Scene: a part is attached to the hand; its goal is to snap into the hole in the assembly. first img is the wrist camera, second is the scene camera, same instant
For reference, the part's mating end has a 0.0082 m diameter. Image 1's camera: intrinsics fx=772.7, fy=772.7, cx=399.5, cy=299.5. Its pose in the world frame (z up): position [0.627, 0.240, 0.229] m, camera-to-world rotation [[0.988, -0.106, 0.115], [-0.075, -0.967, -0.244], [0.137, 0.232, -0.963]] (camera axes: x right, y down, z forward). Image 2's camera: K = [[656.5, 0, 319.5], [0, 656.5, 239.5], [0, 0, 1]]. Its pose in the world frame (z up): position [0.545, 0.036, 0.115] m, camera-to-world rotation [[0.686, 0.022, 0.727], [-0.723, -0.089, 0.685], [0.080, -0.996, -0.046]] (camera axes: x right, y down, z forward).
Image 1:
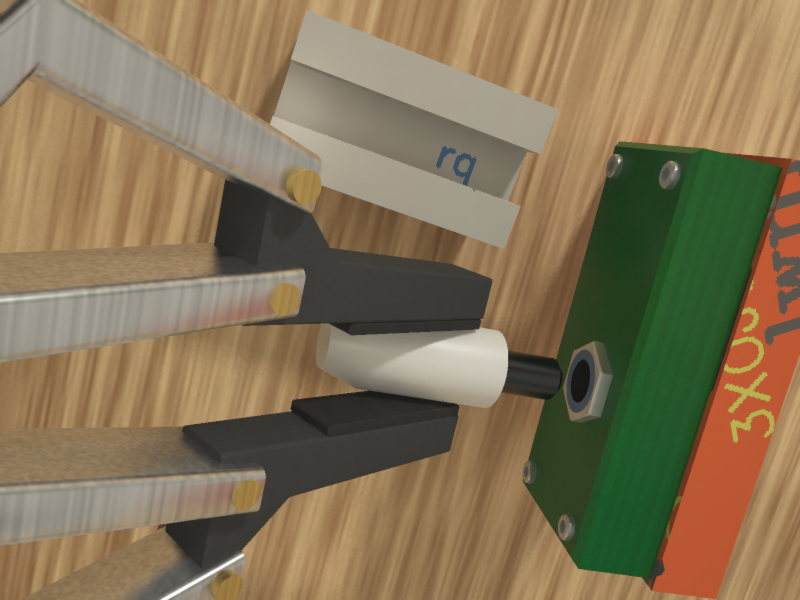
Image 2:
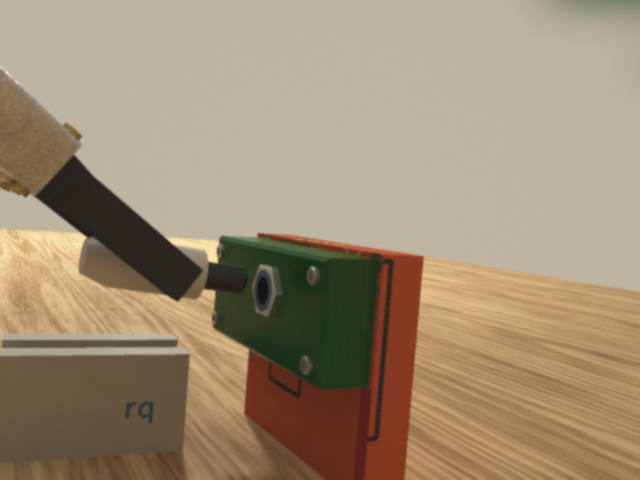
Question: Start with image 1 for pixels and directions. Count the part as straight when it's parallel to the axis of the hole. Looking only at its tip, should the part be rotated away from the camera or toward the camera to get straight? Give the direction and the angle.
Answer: Toward the camera, 7°
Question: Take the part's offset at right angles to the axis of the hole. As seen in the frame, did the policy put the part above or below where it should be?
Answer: Below
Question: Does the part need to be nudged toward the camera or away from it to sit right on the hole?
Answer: Away from it
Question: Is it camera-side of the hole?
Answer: Yes.
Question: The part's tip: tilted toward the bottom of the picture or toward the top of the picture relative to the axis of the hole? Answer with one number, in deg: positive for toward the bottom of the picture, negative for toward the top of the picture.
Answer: 0
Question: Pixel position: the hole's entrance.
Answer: (580, 381)
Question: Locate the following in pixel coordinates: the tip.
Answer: (554, 379)
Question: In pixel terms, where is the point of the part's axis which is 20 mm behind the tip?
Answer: (460, 363)
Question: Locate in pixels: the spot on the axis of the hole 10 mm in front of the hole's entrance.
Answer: (533, 372)
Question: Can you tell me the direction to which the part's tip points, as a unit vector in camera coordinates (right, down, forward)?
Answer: [0.93, 0.18, 0.31]
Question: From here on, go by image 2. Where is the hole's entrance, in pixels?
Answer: (262, 290)
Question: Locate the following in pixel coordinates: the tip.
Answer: (243, 281)
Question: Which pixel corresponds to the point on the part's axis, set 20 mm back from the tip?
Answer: (178, 271)
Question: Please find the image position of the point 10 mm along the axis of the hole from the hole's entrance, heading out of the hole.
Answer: (231, 290)
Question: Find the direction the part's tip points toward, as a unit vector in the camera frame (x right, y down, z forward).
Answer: [0.86, 0.18, 0.47]
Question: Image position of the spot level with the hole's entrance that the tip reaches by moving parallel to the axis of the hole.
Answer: (263, 281)
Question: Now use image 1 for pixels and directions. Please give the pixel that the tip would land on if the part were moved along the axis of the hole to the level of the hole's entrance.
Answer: (585, 385)
